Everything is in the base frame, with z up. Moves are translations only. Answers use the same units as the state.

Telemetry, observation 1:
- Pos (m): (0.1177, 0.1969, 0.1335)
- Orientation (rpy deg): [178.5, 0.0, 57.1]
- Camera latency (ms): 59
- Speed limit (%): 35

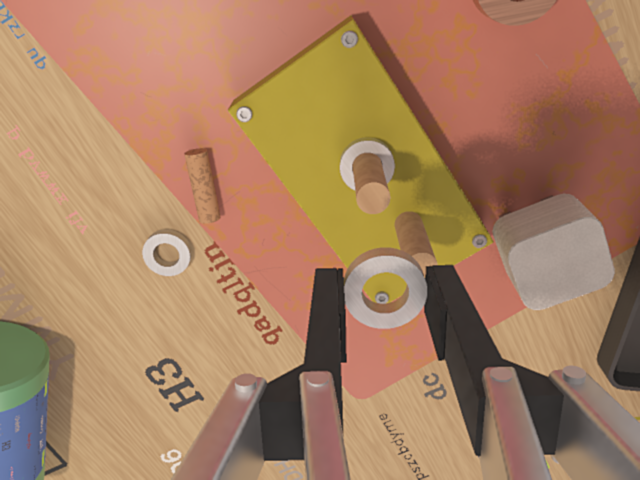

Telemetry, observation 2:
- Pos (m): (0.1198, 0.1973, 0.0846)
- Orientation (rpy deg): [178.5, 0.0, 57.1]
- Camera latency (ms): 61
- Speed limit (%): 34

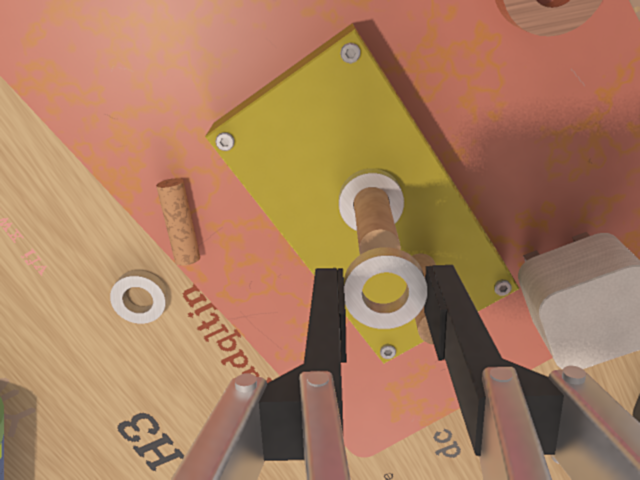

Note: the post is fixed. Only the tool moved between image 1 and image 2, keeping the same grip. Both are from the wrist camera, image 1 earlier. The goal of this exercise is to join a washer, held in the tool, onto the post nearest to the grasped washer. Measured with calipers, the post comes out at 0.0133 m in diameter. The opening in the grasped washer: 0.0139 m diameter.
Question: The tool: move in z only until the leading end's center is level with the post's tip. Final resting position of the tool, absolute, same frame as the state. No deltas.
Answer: (0.1198, 0.1973, 0.0683)

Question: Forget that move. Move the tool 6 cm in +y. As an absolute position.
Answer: (0.1198, 0.2573, 0.0846)

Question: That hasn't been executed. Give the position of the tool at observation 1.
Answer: (0.1177, 0.1969, 0.1335)

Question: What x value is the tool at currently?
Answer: 0.1198 m
